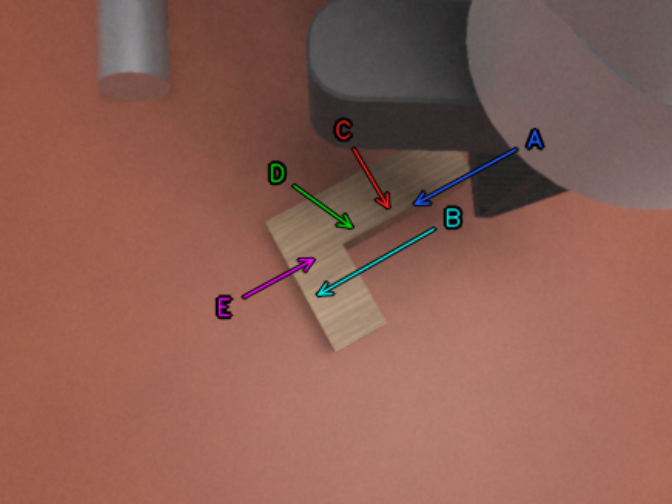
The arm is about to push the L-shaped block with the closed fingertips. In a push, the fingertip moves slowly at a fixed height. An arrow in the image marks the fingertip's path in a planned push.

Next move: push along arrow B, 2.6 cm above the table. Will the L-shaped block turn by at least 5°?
Yes

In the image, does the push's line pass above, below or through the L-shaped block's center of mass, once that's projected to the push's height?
Below it

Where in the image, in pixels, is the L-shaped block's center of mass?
(359, 232)

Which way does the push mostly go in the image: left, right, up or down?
left

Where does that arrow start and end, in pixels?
From (434, 228) to (318, 294)
